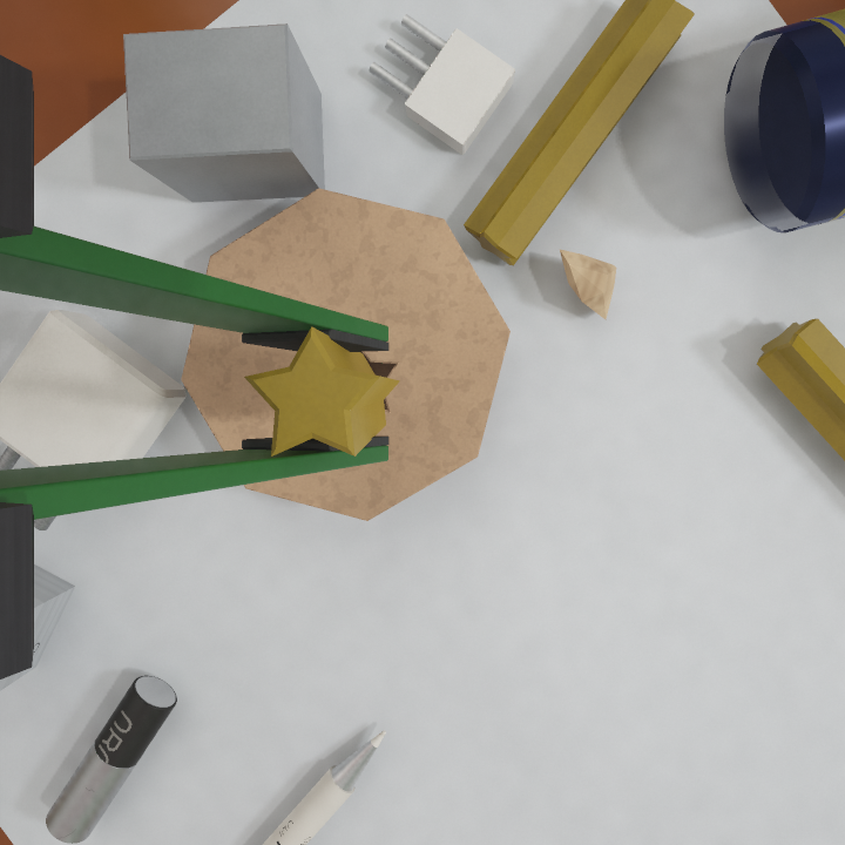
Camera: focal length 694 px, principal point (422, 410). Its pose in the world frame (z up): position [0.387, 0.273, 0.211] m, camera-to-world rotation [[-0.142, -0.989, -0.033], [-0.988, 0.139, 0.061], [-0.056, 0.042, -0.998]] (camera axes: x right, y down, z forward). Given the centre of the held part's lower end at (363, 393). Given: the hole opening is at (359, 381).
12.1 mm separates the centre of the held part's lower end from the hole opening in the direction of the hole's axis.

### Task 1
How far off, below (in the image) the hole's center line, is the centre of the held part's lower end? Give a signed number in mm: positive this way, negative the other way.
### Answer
2.9

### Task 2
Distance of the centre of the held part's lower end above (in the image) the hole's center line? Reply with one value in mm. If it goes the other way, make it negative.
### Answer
-2.9

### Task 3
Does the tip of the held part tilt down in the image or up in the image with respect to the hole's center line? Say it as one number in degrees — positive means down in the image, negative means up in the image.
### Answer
0

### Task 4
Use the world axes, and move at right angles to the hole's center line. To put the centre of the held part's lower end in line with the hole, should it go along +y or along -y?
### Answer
+y

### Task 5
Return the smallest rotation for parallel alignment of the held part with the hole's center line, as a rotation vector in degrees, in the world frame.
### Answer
[-3, 0, 0]

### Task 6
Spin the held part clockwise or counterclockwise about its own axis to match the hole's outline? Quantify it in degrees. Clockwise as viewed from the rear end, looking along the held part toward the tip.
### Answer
Counterclockwise, 8°

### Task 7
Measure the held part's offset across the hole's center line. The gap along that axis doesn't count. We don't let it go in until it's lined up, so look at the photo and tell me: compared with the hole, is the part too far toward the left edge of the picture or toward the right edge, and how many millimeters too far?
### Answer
Toward the right edge, 2.6 mm

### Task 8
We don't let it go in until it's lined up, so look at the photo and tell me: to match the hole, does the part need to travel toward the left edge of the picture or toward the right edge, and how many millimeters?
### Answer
Toward the left edge, 2.6 mm

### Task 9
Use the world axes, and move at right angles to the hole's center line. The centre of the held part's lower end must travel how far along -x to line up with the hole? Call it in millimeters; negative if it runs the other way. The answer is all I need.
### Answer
-3.3
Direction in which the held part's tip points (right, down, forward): [0.00, -0.04, 1.00]
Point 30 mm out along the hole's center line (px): (340, 381)
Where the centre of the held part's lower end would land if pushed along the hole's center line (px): (369, 392)
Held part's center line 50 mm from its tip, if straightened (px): (324, 397)
